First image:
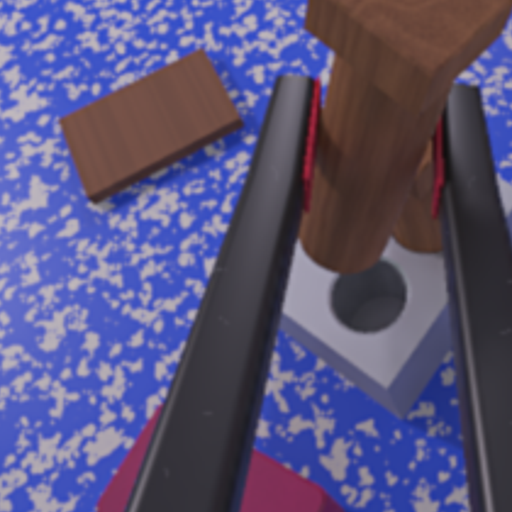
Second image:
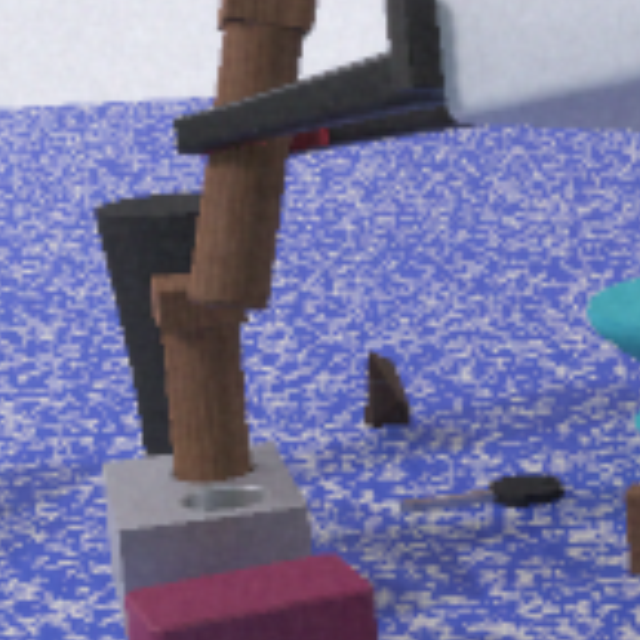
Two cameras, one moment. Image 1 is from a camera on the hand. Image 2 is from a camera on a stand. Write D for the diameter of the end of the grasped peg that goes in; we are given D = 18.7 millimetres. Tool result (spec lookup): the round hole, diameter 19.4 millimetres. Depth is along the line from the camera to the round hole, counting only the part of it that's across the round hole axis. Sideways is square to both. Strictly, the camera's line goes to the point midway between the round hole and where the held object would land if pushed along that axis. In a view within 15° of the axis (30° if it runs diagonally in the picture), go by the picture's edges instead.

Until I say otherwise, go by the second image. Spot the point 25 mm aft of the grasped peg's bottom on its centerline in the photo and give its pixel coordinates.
[241, 201]
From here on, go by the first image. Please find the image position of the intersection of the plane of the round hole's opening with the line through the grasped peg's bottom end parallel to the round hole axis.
[375, 311]
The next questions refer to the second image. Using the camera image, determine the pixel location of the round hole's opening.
[224, 497]
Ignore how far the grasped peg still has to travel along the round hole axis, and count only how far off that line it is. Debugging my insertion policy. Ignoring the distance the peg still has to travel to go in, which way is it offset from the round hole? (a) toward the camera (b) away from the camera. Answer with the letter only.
a
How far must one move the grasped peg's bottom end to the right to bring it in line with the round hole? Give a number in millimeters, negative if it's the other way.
-4.4
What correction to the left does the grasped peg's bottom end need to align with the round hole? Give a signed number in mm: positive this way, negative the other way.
4.4
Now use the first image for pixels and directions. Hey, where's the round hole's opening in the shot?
[368, 293]
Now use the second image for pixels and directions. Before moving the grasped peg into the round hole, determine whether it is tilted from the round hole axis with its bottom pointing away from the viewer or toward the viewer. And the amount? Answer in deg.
13° toward
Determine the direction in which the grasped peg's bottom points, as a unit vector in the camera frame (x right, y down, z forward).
[-0.12, 0.99, -0.10]
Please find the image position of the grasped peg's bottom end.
[227, 307]
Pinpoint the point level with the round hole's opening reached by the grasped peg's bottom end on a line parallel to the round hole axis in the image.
[243, 498]
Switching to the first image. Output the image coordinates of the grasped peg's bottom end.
[342, 232]
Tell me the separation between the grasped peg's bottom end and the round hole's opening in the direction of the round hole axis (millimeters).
46.2
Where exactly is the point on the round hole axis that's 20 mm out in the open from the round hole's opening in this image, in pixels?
[356, 262]
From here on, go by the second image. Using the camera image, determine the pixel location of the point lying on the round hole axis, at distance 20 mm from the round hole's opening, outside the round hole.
[217, 415]
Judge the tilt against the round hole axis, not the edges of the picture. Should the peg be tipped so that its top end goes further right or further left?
left
